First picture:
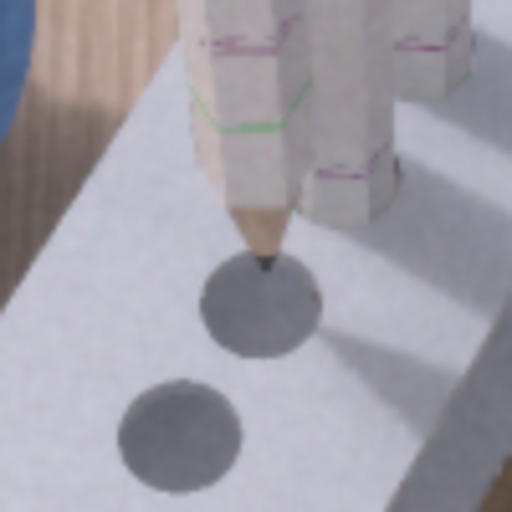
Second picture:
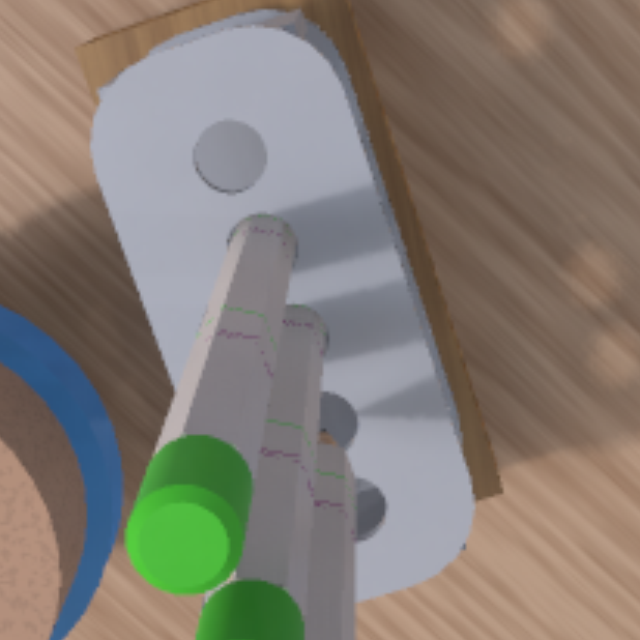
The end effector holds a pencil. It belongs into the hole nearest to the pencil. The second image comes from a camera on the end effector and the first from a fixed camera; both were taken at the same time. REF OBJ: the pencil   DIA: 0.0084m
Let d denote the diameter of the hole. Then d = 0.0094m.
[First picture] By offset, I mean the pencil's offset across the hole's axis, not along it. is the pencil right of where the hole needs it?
yes
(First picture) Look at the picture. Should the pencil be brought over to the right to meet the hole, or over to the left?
left
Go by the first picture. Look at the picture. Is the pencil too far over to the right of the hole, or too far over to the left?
right
